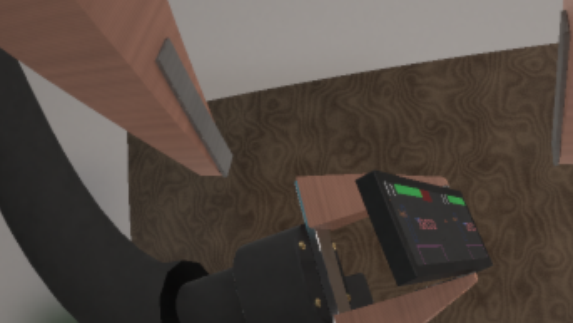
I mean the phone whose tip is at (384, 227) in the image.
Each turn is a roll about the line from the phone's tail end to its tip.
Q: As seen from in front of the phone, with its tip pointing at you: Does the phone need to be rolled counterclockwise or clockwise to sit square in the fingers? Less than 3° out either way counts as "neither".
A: Clockwise

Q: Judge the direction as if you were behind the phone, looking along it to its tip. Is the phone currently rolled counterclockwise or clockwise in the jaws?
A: Clockwise

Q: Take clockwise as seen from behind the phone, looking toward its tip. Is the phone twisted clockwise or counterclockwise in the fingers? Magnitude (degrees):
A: Clockwise, 7°

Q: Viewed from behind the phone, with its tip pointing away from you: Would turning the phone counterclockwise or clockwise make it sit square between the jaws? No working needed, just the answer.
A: Counterclockwise
